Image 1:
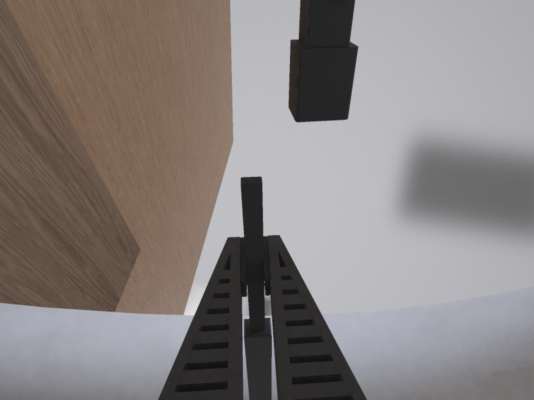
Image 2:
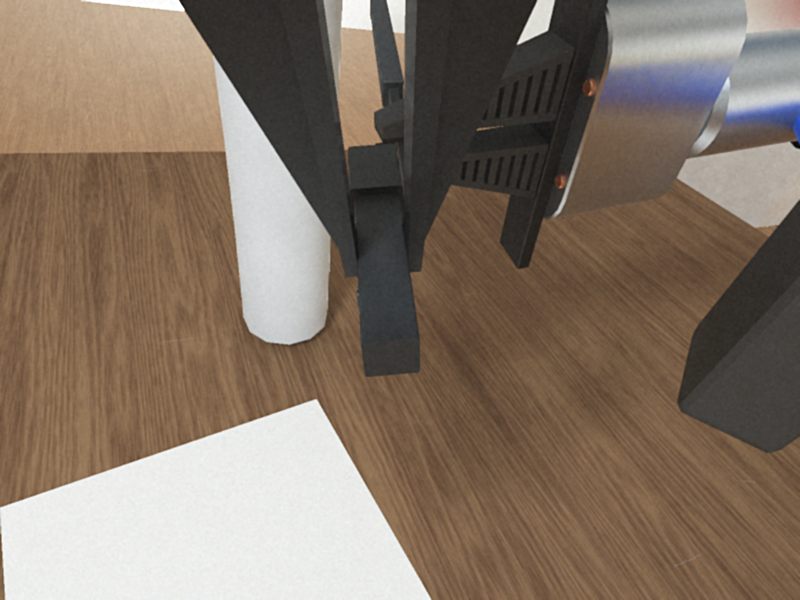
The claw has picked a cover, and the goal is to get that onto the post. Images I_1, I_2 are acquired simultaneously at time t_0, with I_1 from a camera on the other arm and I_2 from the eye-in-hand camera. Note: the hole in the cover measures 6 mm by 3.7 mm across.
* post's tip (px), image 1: (251, 179)
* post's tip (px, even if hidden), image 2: (410, 198)
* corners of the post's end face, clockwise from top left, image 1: (242, 177), (260, 176), (260, 181), (242, 182)

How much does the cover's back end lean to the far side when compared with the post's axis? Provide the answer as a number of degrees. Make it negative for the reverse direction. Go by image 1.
0.0

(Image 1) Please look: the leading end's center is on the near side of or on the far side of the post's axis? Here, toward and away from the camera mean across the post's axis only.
far side

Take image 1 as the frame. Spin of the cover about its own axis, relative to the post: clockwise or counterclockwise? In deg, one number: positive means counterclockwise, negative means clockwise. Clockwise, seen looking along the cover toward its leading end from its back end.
3.0

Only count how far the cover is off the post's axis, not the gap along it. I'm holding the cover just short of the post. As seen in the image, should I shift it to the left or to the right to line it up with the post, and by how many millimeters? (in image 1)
To the left, 16.5 mm
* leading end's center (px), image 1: (316, 113)
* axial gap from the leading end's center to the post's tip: 12.6 mm
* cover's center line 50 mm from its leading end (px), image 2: (389, 331)
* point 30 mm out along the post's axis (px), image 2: (423, 271)
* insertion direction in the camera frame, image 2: [-0.09, -0.74, 0.66]
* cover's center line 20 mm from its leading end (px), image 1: (324, 27)
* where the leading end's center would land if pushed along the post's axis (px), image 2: (371, 142)
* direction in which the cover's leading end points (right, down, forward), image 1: [0.01, 0.81, 0.58]
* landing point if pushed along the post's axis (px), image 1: (313, 156)
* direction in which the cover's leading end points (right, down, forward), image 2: [-0.09, -0.74, 0.66]
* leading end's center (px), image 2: (373, 169)
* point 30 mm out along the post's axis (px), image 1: (246, 52)
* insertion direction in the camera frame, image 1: [0.01, 0.81, 0.58]

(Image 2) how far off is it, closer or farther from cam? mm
closer, 19.2 mm

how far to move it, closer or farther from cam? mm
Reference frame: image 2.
farther, 19.2 mm
